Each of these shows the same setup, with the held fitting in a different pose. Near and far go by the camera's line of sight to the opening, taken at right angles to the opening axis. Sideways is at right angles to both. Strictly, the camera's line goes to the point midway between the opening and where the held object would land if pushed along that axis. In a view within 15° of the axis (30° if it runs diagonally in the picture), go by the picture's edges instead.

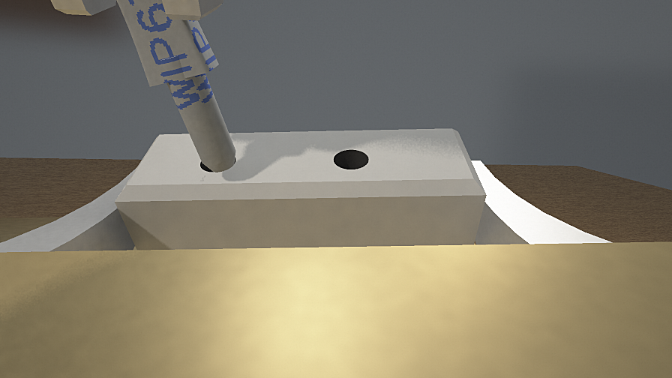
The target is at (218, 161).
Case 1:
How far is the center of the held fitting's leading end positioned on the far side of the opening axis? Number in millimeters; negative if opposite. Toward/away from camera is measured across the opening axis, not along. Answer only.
-5.3
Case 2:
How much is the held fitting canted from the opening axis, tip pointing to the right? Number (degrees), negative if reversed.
9

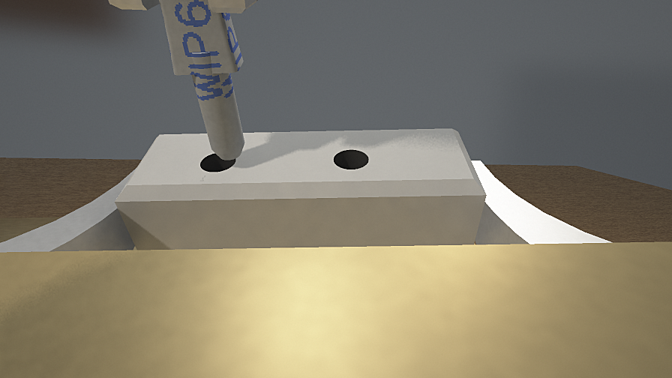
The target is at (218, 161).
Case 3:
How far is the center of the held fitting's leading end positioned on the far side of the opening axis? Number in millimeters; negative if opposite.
-1.5
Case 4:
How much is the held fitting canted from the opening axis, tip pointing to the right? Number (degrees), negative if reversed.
1

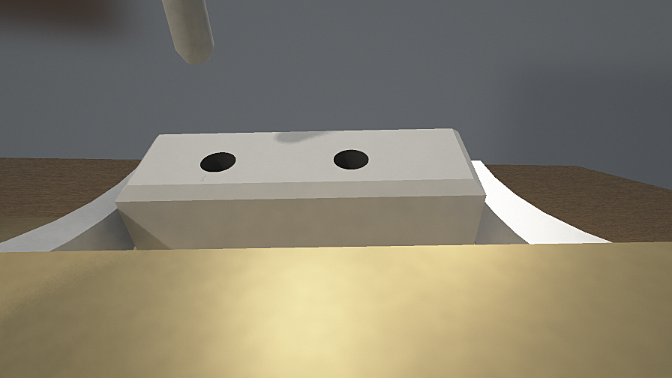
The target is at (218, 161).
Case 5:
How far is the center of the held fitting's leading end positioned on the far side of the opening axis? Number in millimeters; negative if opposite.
1.1
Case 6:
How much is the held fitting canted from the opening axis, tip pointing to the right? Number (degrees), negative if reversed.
0

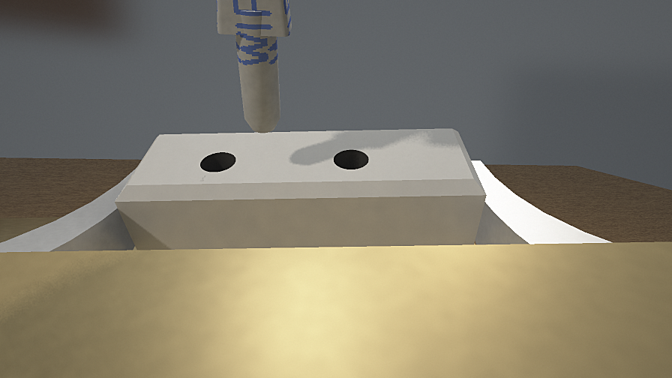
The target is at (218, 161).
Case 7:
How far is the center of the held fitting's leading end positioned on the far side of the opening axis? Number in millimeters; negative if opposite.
-4.7
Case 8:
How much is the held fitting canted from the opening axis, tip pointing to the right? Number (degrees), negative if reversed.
-3

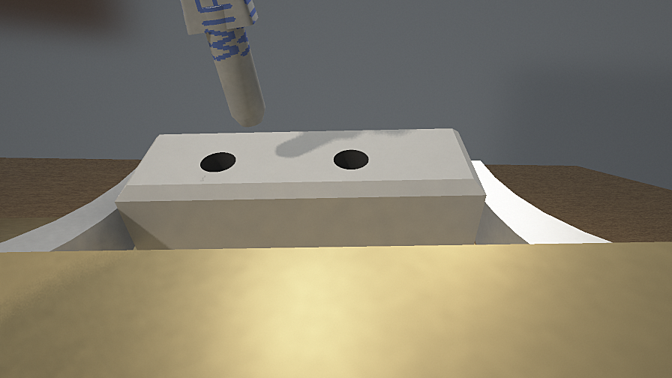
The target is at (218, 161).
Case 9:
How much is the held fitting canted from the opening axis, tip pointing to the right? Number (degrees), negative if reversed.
6

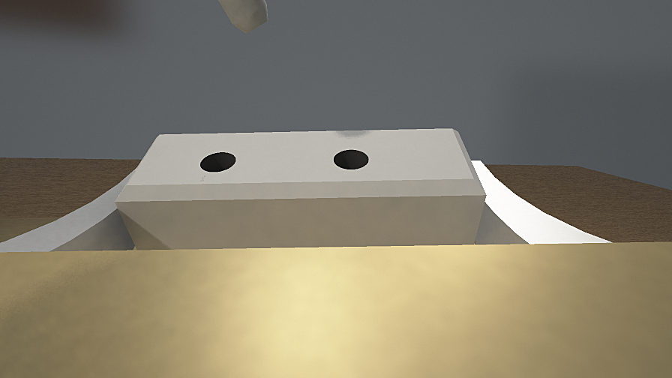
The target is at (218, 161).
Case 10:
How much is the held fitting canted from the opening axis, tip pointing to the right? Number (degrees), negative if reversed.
22

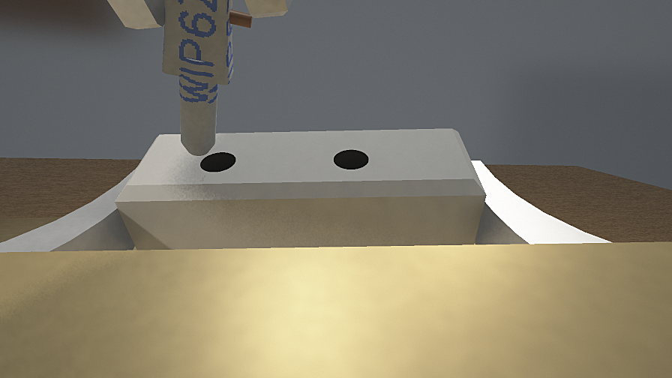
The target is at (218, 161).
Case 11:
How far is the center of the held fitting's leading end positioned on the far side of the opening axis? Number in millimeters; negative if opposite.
1.8
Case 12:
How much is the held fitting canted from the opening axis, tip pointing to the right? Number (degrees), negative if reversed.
-12

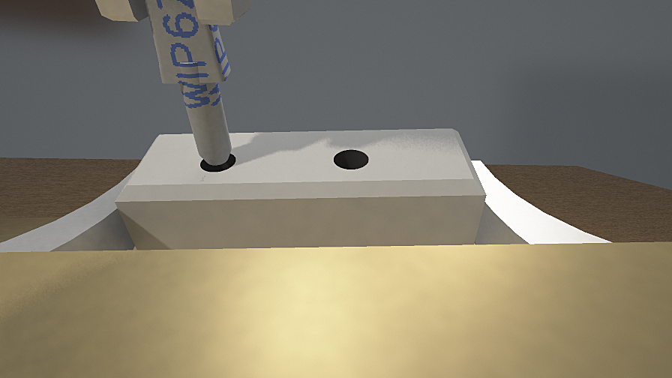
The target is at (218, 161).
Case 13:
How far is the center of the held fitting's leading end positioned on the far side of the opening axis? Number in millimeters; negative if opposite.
0.0
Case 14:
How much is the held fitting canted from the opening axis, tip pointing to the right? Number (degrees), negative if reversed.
0
